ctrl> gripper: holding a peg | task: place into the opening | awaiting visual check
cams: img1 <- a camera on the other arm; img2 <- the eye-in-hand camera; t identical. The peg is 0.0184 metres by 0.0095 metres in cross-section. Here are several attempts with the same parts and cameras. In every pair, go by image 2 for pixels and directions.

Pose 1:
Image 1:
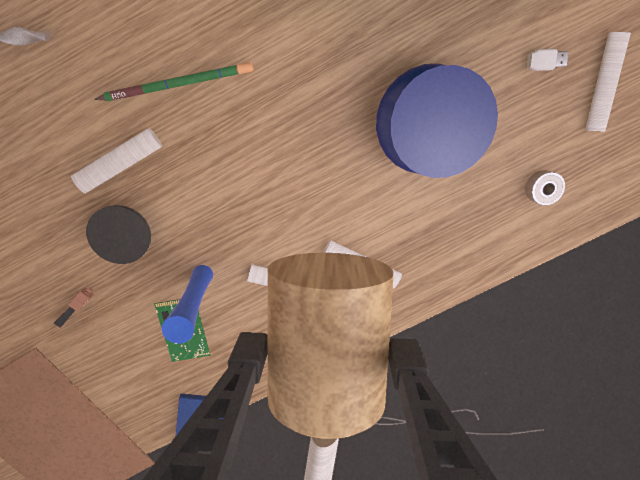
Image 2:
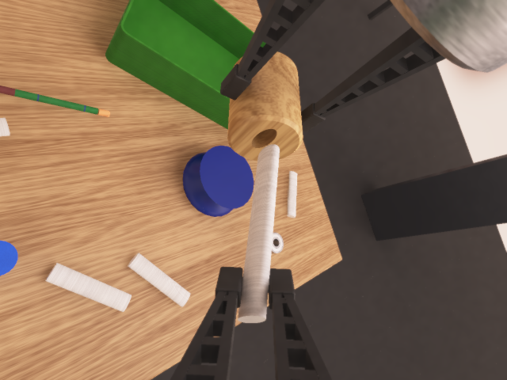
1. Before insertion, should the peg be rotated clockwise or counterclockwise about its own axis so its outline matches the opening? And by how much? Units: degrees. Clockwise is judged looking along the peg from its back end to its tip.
12 degrees clockwise
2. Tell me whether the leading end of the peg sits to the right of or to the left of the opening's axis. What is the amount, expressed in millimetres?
2.3 mm right
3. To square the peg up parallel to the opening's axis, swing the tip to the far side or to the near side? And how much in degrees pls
4 degrees to the near side
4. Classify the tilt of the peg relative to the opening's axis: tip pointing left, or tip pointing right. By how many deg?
5 degrees right

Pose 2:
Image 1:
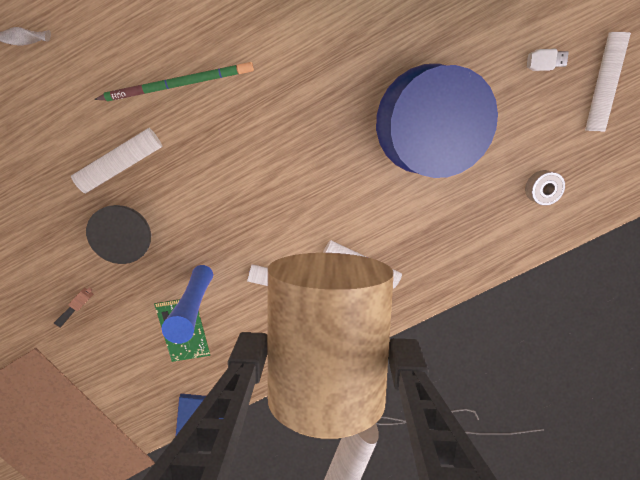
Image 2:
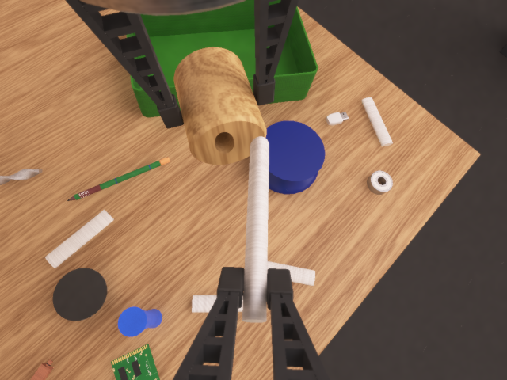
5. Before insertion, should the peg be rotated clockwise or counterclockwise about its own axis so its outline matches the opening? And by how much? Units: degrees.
6 degrees counterclockwise
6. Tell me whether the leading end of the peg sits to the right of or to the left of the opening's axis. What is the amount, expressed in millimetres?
16.1 mm right
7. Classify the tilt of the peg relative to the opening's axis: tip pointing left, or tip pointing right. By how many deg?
18 degrees right

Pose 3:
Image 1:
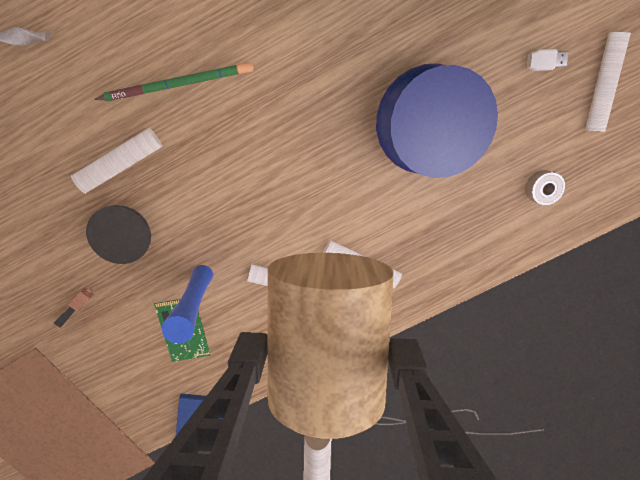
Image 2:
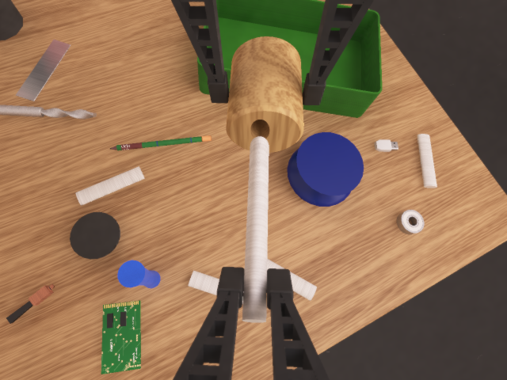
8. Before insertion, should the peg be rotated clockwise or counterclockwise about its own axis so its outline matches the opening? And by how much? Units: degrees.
0 degrees
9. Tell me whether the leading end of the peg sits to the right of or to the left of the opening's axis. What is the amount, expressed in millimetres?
0.0 mm
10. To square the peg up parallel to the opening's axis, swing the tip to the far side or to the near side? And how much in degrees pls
0 degrees
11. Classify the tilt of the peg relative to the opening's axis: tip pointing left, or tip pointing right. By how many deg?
0 degrees

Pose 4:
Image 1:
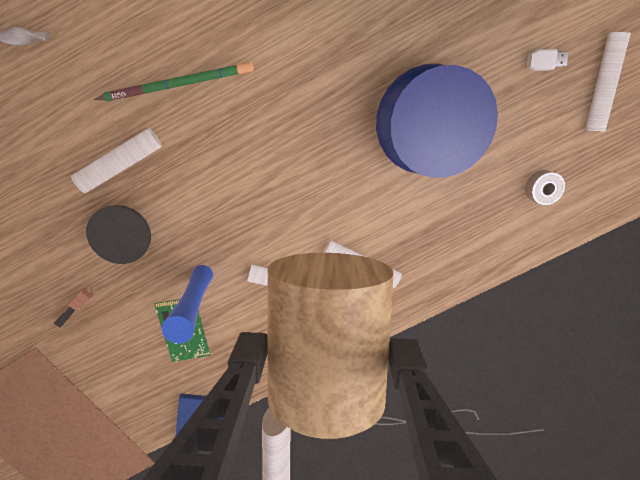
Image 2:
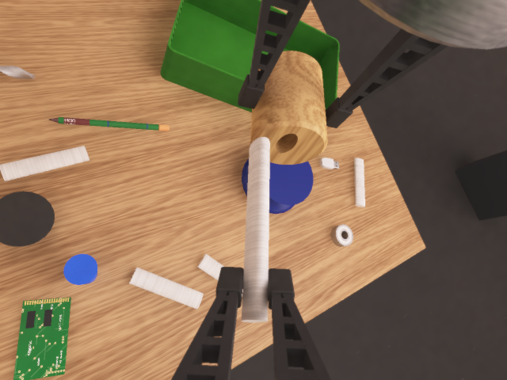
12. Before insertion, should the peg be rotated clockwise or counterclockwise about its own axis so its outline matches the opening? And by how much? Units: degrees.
3 degrees clockwise
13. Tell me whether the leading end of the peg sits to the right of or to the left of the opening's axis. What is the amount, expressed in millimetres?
13.6 mm left
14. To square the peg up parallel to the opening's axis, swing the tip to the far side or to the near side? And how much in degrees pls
0 degrees
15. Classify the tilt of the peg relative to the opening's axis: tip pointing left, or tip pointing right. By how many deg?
0 degrees

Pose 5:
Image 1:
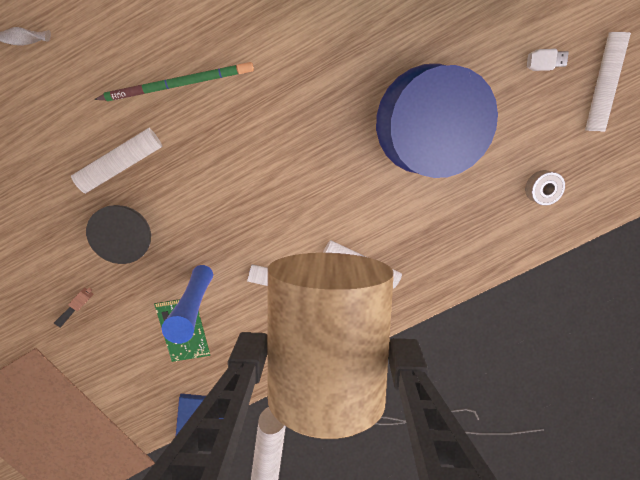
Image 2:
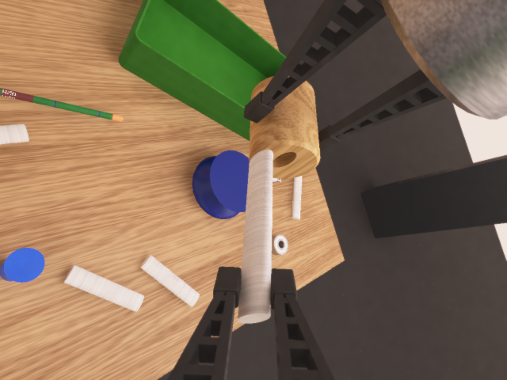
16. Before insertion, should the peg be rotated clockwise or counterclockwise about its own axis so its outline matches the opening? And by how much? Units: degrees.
2 degrees clockwise
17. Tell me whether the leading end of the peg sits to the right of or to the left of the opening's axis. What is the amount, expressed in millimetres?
12.5 mm left
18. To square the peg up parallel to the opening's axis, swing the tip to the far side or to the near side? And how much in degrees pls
9 degrees to the near side
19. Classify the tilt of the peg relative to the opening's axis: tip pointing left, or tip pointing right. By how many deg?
1 degree right
